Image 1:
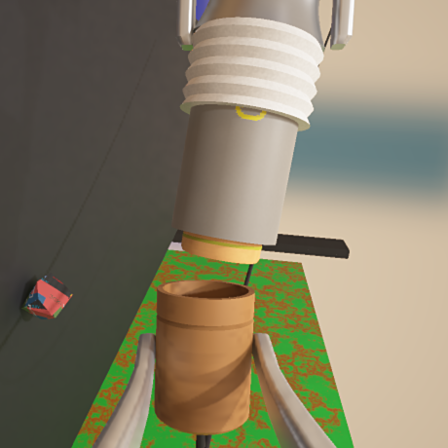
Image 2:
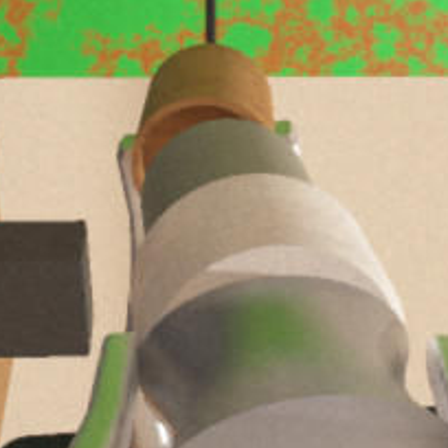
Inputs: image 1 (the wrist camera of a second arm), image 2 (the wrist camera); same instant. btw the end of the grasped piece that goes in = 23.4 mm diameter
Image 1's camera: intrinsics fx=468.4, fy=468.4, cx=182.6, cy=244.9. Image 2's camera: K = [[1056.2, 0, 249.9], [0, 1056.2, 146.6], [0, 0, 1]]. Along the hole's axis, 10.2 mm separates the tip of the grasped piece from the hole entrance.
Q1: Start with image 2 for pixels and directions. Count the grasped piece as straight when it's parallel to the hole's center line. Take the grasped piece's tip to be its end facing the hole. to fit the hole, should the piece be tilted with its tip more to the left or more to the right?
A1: right

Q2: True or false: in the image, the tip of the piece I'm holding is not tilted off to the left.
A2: False

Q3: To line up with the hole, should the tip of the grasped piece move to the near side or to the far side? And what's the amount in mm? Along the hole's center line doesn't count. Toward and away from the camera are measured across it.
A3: far side, 0.5 mm

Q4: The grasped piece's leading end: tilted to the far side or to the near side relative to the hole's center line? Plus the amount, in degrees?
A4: far side, 1.3°
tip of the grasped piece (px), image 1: (219,255)
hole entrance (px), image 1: (205,288)
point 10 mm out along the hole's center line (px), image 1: (206,255)
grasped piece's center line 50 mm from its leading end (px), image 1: (250,83)
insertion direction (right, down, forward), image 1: [-0.03, 0.99, 0.11]
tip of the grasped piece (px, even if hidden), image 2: (221,186)
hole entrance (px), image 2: (204,166)
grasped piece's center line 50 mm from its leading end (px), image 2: (262,318)
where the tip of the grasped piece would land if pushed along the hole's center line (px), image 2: (222,165)
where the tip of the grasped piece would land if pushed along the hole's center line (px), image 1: (218,289)
